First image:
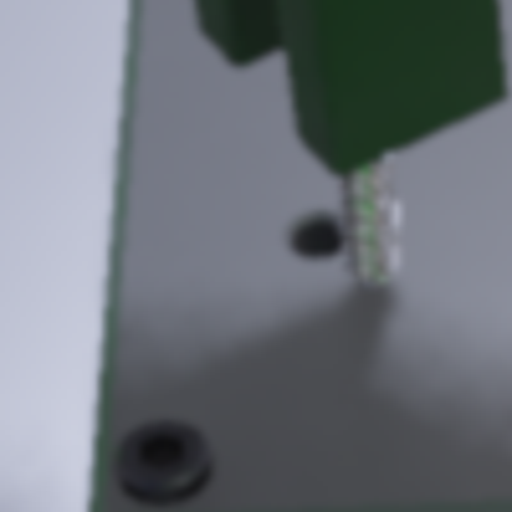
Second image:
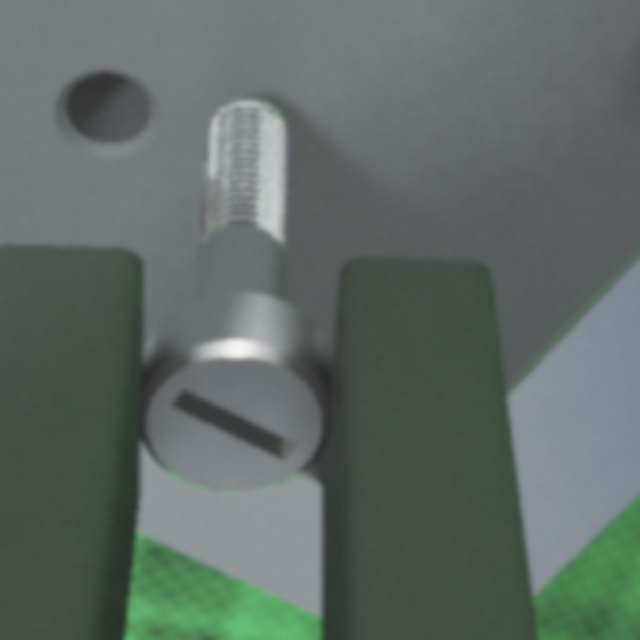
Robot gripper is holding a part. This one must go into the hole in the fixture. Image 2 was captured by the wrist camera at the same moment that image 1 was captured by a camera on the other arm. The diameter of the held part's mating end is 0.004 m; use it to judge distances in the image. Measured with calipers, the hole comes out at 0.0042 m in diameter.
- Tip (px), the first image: (371,267)
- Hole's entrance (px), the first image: (318,235)
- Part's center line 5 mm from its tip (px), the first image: (368,213)
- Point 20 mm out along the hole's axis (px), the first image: (292,16)
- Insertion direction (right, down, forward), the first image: [0.06, 0.60, 0.80]
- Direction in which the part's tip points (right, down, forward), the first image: [0.03, 0.62, 0.78]
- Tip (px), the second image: (249,132)
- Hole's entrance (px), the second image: (107,114)
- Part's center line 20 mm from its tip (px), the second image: (236,395)
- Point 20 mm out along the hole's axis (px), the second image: (62,383)
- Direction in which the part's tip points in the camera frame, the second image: [-0.06, -0.47, 0.88]
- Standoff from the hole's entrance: 1.8 mm
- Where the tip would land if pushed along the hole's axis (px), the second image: (250,112)
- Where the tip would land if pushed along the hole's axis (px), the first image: (373,286)
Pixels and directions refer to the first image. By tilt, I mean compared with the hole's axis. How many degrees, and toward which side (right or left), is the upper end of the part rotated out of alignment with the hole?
1.9° to the right
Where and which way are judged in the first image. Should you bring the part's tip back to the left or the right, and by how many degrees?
The right, 1.9°
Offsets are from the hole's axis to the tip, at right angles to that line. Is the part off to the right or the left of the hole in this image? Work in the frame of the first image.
The right
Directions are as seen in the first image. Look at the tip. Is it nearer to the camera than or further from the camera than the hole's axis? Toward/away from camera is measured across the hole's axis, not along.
Nearer
